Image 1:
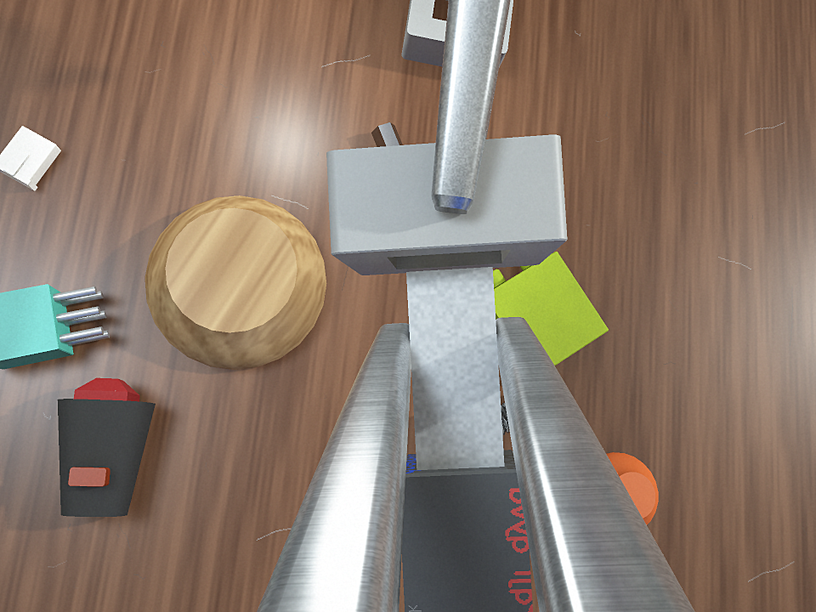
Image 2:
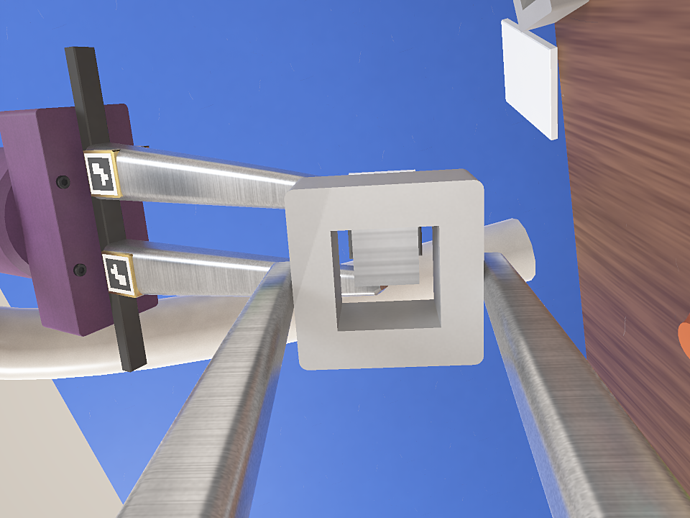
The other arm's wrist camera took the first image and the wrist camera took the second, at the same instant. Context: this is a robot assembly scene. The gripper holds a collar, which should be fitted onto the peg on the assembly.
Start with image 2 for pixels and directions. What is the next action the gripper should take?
It's lined up and straight, so slide it straight on.
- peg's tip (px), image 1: (449, 273)
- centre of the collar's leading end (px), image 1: (448, 260)
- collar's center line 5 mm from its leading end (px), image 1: (447, 237)
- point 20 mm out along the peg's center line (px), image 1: (444, 182)
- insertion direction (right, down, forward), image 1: [0.05, 1.00, -0.05]
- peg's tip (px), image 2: (385, 254)
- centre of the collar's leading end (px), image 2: (385, 257)
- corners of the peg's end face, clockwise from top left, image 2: (351, 223), (417, 220), (419, 284), (354, 286)
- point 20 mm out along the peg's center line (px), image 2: (386, 277)
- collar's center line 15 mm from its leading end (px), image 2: (386, 274)
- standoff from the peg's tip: 2.8 mm
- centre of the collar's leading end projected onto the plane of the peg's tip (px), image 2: (385, 254)
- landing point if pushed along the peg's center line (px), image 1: (449, 273)
